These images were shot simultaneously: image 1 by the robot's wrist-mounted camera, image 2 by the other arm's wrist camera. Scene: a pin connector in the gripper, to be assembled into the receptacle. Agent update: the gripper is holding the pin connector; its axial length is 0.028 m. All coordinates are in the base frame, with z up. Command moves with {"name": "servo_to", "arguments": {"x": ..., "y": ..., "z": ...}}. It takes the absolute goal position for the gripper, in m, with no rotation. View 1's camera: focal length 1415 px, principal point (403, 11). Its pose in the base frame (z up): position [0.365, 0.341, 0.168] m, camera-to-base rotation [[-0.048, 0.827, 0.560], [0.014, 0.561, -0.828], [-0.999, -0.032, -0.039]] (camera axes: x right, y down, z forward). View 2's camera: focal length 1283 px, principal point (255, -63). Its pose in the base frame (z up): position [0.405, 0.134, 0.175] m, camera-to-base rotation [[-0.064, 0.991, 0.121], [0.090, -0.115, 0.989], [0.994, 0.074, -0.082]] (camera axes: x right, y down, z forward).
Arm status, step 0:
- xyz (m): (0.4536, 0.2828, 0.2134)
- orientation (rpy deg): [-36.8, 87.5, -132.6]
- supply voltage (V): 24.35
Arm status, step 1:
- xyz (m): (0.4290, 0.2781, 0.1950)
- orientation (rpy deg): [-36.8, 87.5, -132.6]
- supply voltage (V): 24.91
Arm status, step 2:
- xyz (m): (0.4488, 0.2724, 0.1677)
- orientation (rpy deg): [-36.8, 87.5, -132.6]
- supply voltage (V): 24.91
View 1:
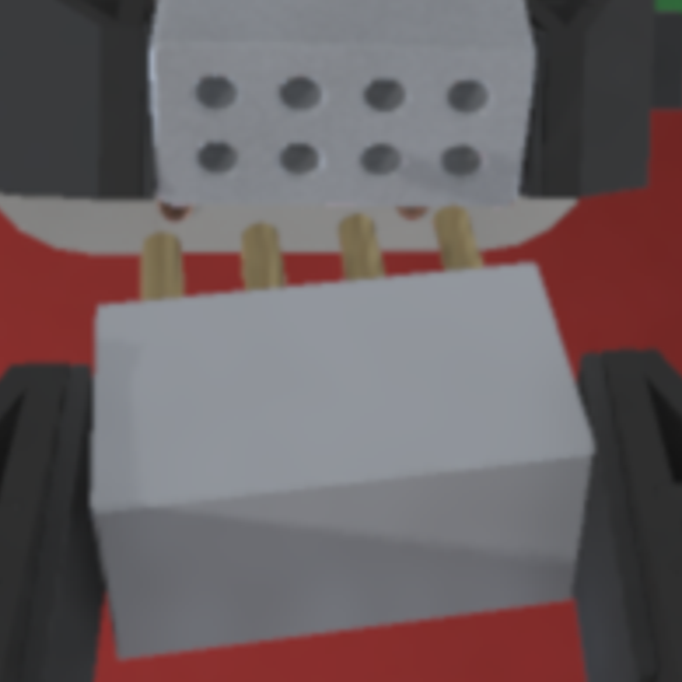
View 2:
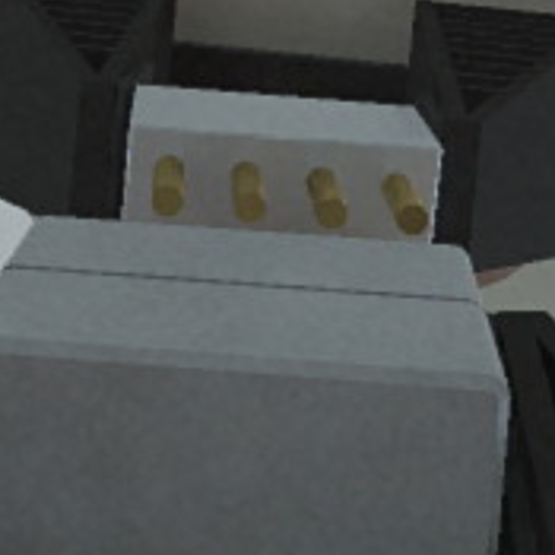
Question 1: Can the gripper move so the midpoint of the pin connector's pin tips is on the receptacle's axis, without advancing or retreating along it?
{"name": "servo_to", "arguments": {"x": 0.4499, "y": 0.2723, "z": 0.1647}}
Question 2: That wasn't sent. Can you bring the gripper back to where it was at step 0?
{"name": "servo_to", "arguments": {"x": 0.4536, "y": 0.2828, "z": 0.2134}}
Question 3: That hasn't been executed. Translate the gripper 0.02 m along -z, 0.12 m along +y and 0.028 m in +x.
{"name": "servo_to", "arguments": {"x": 0.4768, "y": 0.3924, "z": 0.1477}}
